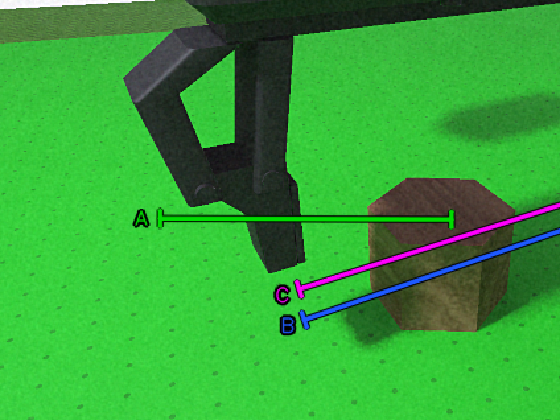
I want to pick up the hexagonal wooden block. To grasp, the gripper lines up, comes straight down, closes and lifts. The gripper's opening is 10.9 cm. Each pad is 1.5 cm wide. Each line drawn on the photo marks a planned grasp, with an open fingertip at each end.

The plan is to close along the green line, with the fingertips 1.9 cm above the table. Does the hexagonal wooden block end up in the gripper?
No.
